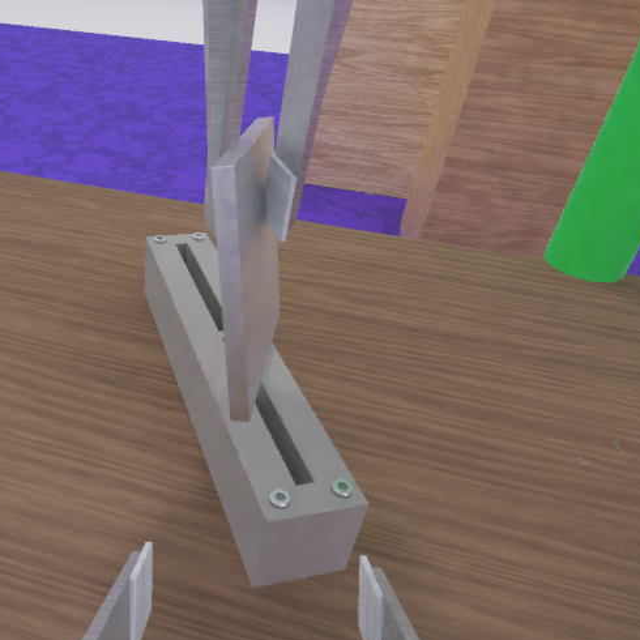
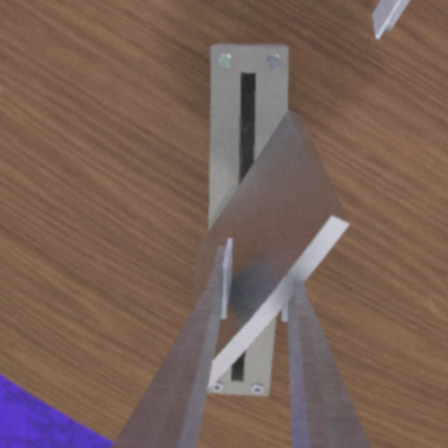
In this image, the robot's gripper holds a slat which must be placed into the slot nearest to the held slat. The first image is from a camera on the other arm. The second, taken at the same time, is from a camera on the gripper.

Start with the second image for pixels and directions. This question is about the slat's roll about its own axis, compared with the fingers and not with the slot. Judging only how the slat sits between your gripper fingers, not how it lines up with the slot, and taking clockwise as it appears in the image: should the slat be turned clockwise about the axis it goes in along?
No
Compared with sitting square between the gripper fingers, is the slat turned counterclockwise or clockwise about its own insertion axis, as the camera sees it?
Clockwise
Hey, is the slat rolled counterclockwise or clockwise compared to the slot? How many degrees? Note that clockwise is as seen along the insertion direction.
Clockwise, 29°
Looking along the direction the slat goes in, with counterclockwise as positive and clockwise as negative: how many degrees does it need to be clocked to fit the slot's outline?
29°
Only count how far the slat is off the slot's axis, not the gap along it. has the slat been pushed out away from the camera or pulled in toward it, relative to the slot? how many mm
pushed out away from the camera, 7 mm
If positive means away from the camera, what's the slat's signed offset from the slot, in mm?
+7 mm
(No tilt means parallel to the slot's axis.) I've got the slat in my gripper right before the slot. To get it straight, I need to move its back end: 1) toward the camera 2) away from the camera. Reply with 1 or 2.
1
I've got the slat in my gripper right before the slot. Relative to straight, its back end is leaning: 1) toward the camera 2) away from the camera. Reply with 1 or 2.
2
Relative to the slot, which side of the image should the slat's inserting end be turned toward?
Right
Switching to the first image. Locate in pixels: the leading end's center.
(258, 360)
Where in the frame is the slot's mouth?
(262, 400)
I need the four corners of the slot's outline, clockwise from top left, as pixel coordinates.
(223, 338), (237, 336), (314, 481), (296, 484)
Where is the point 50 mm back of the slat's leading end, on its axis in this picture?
(250, 206)
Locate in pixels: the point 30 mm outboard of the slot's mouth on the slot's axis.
(276, 324)
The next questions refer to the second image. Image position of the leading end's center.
(245, 187)
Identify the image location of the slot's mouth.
(246, 161)
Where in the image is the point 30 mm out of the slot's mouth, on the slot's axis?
(243, 184)
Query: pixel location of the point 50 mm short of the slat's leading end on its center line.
(256, 273)
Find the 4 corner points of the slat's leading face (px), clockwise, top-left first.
(288, 108), (300, 115), (207, 255), (195, 250)
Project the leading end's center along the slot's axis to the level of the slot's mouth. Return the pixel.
(246, 179)
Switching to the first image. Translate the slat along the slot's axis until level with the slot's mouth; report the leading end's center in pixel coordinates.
(254, 385)
